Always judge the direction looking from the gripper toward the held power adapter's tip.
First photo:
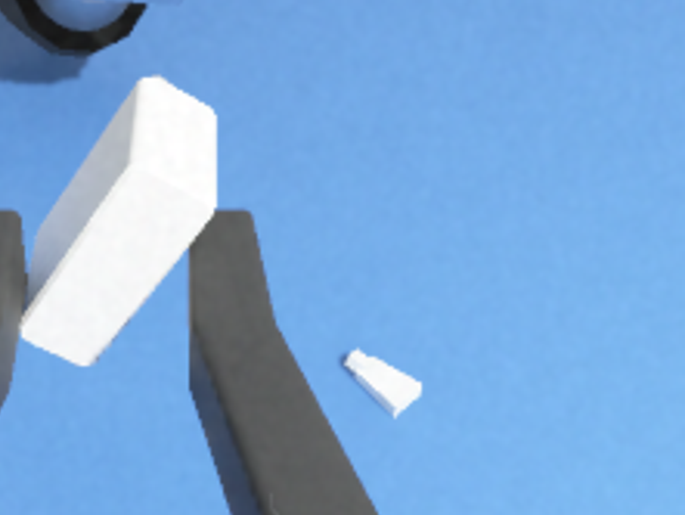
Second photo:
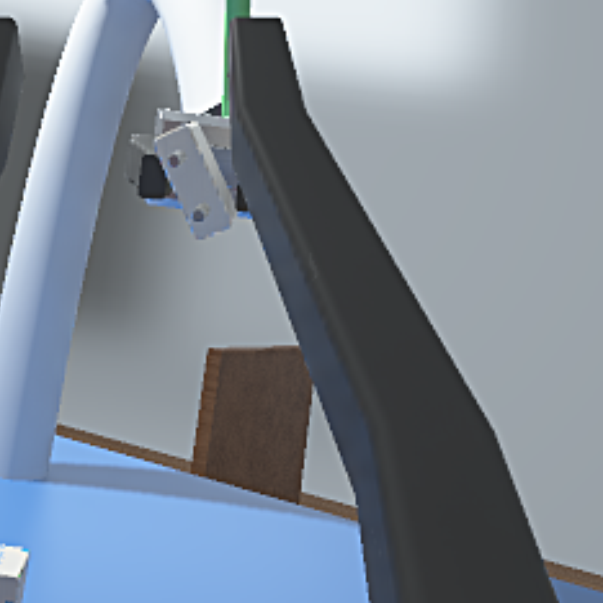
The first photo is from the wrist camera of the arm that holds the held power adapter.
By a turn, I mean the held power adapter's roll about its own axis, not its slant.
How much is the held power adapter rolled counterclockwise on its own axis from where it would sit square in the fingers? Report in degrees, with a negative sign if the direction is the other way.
-32

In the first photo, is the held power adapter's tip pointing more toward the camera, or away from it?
away
